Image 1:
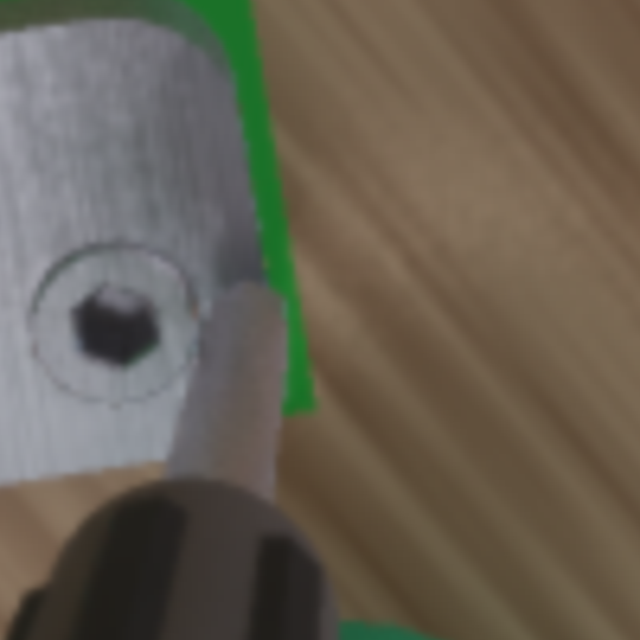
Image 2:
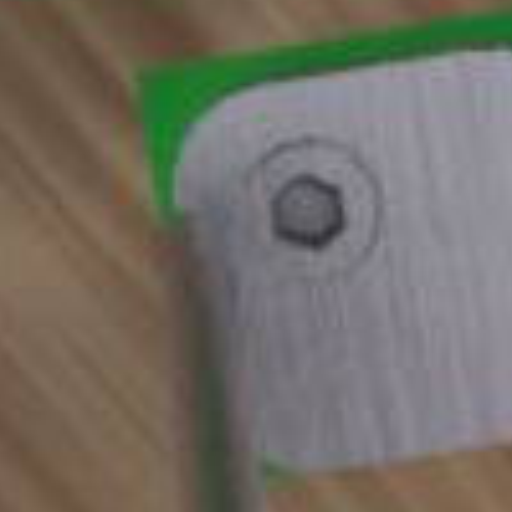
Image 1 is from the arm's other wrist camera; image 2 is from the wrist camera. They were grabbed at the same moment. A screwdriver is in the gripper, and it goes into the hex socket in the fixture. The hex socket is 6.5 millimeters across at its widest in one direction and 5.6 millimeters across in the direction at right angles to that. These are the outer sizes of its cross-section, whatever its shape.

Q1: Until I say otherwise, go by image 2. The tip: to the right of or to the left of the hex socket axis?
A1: left
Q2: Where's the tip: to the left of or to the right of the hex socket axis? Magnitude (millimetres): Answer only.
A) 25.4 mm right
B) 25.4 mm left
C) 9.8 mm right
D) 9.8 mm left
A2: D
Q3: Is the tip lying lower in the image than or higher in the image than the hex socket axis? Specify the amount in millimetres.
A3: lower, 1.9 mm
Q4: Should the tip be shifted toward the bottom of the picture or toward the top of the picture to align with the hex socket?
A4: up
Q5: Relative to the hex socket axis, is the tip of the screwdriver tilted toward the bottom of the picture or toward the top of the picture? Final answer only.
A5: up
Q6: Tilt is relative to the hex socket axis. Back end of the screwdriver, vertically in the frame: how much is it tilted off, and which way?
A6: 13°, down
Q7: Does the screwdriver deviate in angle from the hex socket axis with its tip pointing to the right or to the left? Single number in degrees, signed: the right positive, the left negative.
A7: -4
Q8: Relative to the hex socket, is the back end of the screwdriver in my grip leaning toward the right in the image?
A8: Yes
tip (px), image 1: (249, 318)
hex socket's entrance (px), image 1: (114, 328)
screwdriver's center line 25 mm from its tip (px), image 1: (237, 381)
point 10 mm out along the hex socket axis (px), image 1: (114, 382)
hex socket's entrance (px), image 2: (309, 213)
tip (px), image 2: (195, 239)
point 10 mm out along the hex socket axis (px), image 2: (310, 231)
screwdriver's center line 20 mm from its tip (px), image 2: (205, 334)
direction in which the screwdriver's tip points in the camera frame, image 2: [-0.06, -0.45, 0.89]
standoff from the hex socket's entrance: 2.6 mm
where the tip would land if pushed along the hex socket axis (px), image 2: (196, 234)
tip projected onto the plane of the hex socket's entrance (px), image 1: (248, 305)
